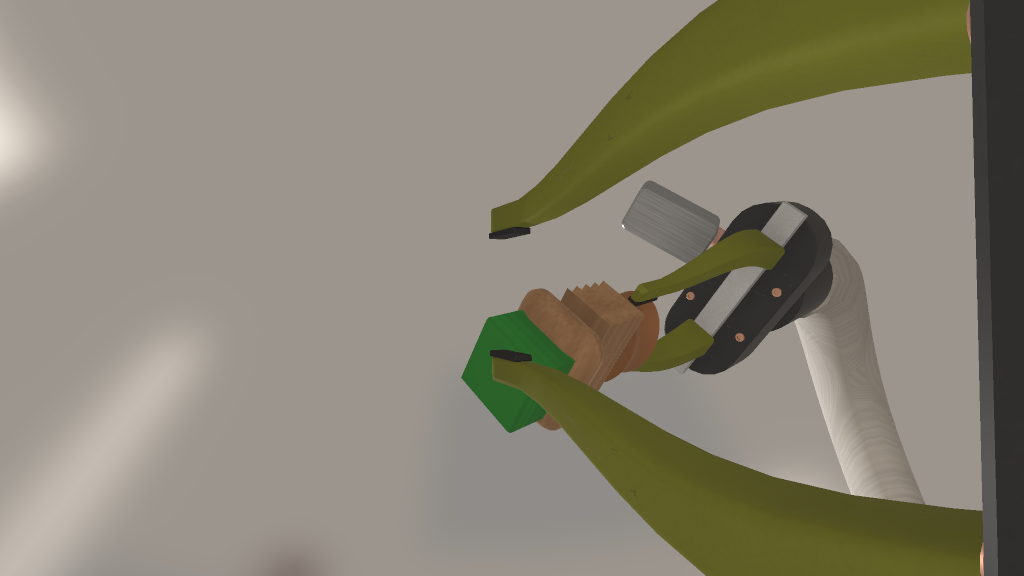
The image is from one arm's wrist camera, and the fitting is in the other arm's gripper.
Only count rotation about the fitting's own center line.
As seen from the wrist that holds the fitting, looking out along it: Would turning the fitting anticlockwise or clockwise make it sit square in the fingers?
Anticlockwise
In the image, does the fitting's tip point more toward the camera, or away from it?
Toward
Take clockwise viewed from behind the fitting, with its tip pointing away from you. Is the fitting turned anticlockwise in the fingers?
No
